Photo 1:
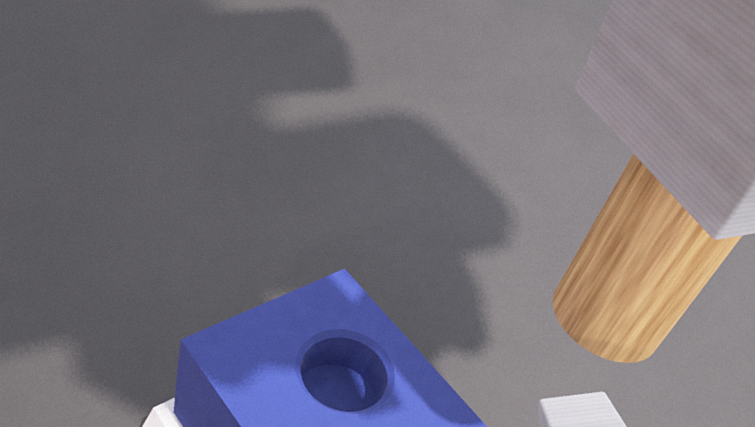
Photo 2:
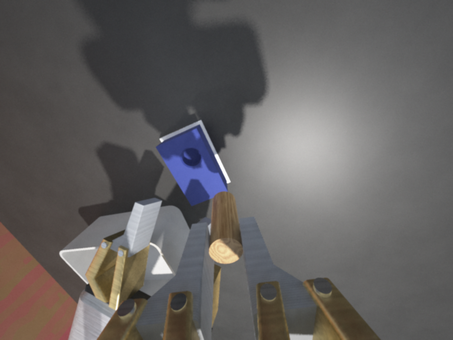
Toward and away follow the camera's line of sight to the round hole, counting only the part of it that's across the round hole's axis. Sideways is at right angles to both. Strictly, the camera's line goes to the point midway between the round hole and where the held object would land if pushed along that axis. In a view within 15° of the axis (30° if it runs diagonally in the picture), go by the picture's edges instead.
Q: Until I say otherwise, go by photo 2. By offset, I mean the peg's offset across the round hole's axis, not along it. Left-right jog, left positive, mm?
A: 28.8 mm
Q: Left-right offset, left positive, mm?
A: -28.8 mm
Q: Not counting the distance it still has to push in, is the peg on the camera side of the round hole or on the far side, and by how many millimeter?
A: On the far side, 13.8 mm.
